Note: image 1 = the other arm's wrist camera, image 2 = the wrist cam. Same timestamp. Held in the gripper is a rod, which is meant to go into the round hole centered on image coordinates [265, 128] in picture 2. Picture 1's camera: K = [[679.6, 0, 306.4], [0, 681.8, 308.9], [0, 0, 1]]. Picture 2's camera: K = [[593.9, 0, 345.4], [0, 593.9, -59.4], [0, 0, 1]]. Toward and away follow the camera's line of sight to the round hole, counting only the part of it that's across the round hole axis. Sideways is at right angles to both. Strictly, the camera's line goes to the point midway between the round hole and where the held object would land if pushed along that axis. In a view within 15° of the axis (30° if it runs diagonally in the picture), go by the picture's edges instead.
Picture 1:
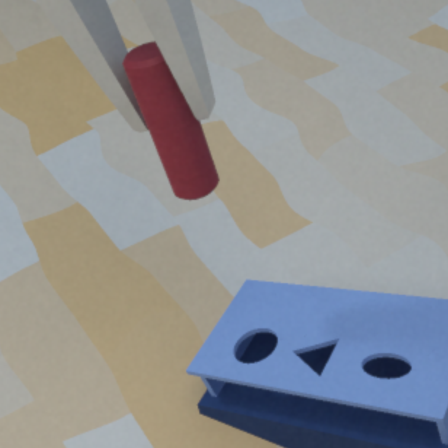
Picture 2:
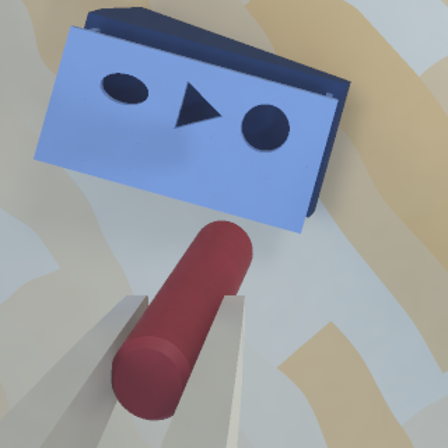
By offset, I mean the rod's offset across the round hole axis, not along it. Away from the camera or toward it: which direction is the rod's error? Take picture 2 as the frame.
Away from the camera.
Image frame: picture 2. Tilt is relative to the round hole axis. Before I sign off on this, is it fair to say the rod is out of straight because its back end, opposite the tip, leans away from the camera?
Yes
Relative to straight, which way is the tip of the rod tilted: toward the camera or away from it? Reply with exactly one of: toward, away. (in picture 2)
toward
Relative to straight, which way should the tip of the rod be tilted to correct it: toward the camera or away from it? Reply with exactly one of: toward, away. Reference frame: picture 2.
away
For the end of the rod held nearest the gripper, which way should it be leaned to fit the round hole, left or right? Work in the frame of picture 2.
right
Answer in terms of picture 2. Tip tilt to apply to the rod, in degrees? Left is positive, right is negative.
+5°
